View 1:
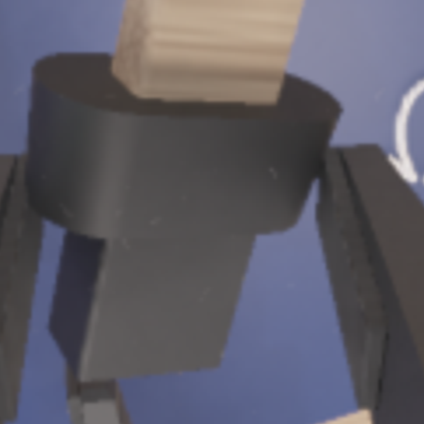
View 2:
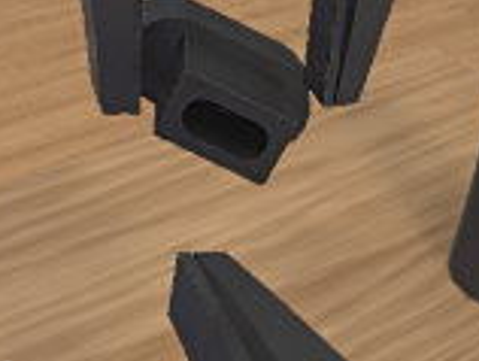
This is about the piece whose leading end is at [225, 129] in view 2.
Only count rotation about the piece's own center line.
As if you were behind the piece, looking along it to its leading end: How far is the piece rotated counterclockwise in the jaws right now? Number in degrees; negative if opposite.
24
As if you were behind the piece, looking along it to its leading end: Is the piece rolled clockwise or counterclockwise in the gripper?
Counterclockwise
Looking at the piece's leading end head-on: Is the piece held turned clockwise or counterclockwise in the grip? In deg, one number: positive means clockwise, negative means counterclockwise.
24
